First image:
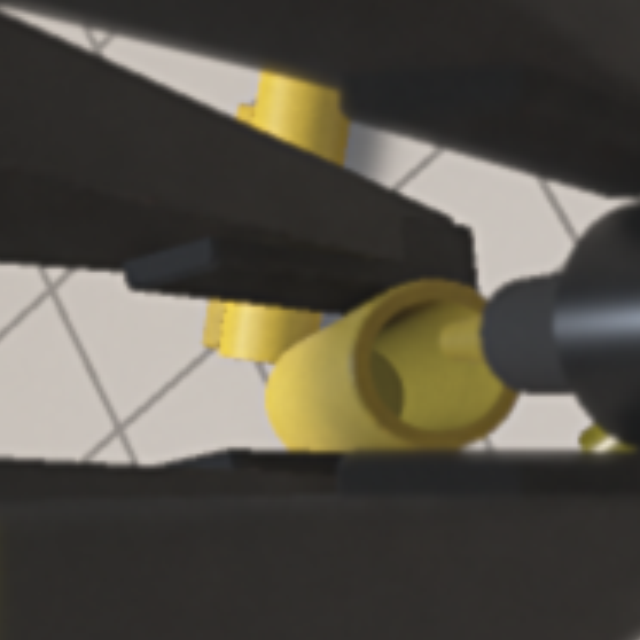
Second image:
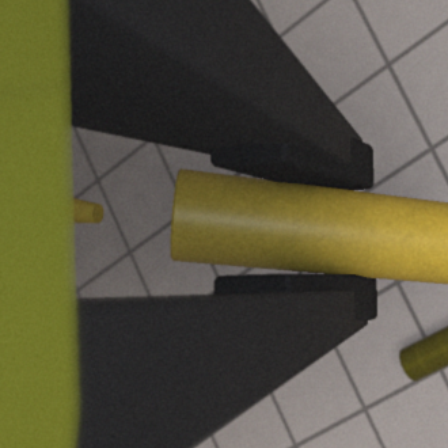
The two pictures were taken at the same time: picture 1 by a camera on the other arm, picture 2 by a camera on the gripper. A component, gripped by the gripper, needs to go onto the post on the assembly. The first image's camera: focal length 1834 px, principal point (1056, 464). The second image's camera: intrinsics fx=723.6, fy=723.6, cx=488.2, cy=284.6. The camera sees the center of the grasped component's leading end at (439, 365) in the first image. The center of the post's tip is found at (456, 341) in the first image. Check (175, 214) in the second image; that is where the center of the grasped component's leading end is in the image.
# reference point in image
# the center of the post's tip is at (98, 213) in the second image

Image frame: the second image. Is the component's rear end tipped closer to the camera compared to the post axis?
No
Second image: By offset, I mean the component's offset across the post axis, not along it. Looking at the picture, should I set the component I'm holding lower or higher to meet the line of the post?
lower
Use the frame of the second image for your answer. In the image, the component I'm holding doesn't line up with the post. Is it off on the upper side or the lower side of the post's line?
upper
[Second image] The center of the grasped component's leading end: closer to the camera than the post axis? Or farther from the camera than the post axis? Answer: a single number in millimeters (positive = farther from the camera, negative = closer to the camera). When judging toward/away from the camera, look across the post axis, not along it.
4.5
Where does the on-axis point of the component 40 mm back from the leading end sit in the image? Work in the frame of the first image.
(352, 395)
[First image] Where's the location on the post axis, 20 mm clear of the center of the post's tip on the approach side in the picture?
(315, 351)
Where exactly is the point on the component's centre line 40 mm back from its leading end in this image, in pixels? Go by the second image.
(431, 241)
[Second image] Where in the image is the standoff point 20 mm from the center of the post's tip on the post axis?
(234, 230)
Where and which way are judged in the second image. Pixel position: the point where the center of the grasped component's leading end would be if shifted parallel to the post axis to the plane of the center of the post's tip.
(116, 207)
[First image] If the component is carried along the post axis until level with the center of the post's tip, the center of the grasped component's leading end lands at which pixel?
(506, 361)
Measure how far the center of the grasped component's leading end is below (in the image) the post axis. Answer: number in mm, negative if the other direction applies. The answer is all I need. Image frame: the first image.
1.8
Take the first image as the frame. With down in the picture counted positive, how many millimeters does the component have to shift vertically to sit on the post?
-1.8 mm
